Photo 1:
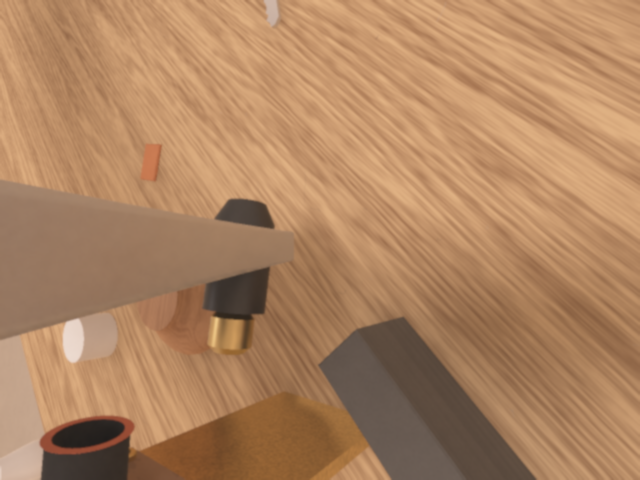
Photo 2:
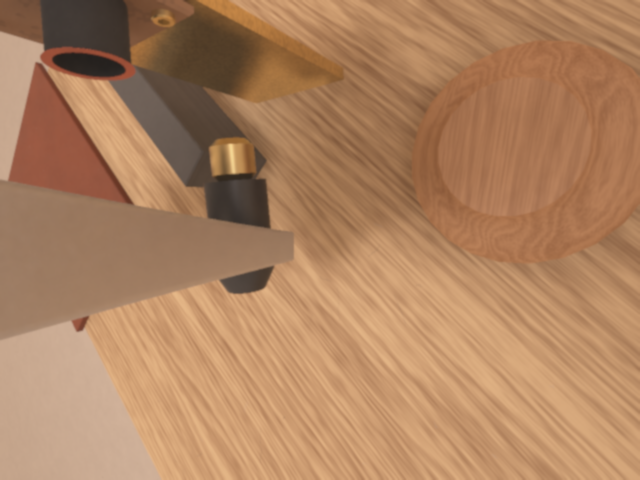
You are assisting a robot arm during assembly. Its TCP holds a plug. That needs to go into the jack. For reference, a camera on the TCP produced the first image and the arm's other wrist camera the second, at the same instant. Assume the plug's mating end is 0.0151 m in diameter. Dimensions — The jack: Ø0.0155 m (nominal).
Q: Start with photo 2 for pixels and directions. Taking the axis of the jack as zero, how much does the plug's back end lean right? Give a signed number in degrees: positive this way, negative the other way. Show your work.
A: Tip at [230, 140]
50 mm back along its center line: [246, 281]
If it were straight, that would be at [238, 284]
The difference has a component of 9.2 px right
At about 2.84 px/mm, that's 9.2 / 2.84 = 3.2 mm
Its back end leans asin(3.2 / 50) = 4° that way, so its tip points left
=> 4

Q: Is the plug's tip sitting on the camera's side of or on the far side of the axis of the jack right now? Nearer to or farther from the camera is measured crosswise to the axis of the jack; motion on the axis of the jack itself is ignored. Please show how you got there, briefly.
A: Photo 2: tip at [230, 140], jack at [90, 65]
Photo 1: tip at [228, 351], jack at [89, 432]
Let g be the gap along the axis, d the offset away from photo 2's camera, and s the offset to the right in photo 2
s ≈ 36.4 mm
In photo 2 it looks 17.4 mm out along the axis: 0.94 g + 0.33 d - 0.06 s = 17.4
In photo 1 it looks 39.8 mm across the axis (right is positive): 0.87 d + 0.49 s = 39.8
Solving: g = 12.0 mm, d = 25.2 mm
=> Far side

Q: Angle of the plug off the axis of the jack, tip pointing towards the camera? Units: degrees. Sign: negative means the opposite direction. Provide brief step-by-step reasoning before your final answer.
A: If it were straight, the plug would be seen about 79° from end-on
It's seen about 82° from end-on
Its back end leans 82 - 79 = 3° away from the camera, so its tip points towards the camera
=> 3

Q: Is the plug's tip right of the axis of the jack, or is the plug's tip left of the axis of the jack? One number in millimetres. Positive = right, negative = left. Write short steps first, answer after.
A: Tip at [230, 140], jack at [90, 65]
Gap along the axis ≈ 11.8 mm
Pushed straight in, it lands at [229, 104]
Its miss has a component of 133.5 px right
Scale that way ≈ 3.66 px/mm
Offset = 133.5 / 3.66 = 36.5 mm
=> 36.5
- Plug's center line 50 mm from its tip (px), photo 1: [246, 209]
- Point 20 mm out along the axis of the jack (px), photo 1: [96, 350]
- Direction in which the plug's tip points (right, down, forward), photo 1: [-0.10, 0.99, -0.12]
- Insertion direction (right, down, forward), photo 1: [-0.05, 1.00, -0.06]
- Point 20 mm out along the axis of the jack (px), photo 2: [96, 148]
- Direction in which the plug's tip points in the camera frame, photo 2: [-0.08, -0.99, -0.14]
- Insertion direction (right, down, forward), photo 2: [-0.04, -1.00, -0.06]
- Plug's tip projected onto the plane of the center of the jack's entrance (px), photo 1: [226, 386]

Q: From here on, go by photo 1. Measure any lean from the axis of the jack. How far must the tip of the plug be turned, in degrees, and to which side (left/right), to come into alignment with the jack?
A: 4 degrees, right

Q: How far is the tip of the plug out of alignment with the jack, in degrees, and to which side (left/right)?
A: 4 degrees, left

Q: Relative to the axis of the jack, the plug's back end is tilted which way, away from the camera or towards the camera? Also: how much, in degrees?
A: Away, 2°

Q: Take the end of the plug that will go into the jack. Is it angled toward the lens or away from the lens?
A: Toward the lens
